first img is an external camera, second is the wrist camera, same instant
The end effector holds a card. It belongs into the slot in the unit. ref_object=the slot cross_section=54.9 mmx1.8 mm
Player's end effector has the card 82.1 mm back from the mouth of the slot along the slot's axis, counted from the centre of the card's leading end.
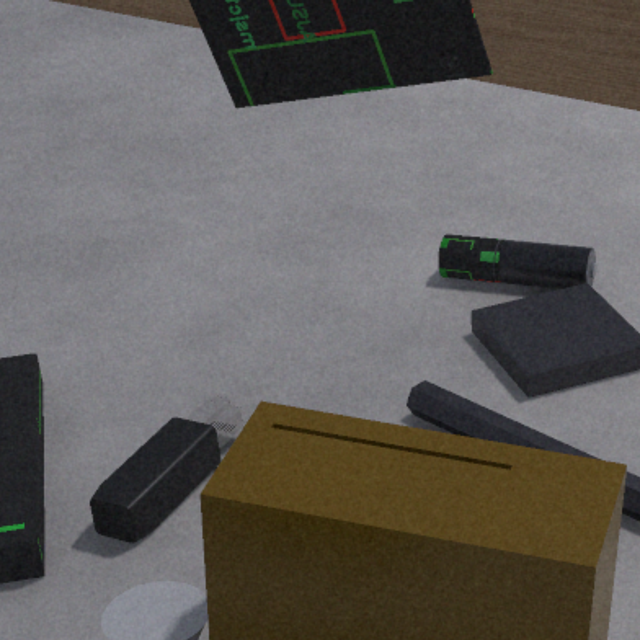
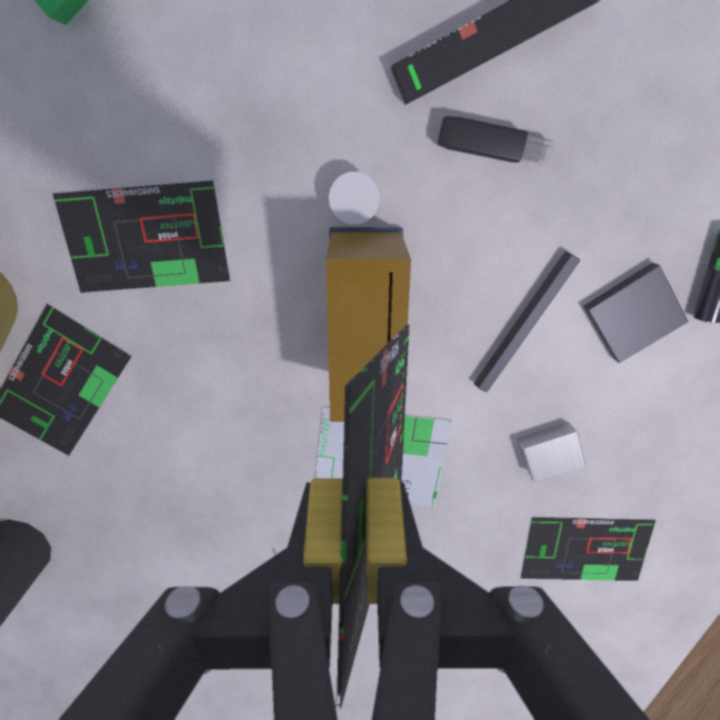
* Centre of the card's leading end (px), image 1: (360, 91)
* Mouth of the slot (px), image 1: (390, 446)
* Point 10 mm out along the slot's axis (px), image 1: (390, 408)
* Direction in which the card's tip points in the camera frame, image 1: [0.28, 0.71, 0.65]
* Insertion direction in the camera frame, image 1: [-0.04, 0.82, 0.57]
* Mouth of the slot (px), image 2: (389, 329)
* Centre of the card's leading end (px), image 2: (404, 409)
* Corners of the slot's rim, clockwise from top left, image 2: (389, 273), (393, 273), (389, 379), (385, 379)
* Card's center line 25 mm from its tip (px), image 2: (394, 433)
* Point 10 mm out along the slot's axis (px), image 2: (390, 337)
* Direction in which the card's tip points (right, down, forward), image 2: [0.19, -0.17, 0.97]
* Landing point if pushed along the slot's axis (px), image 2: (389, 315)
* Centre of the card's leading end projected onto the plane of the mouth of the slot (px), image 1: (359, 441)
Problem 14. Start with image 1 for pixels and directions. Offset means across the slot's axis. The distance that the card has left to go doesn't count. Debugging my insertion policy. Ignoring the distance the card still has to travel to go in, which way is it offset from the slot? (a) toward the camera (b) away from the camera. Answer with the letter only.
b
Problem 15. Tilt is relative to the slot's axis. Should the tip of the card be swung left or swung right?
It should be swung left.
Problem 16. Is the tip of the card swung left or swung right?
It's swung right.
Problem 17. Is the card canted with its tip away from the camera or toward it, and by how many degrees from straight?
Tip away from the camera, 7.1°
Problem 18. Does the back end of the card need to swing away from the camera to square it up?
Yes
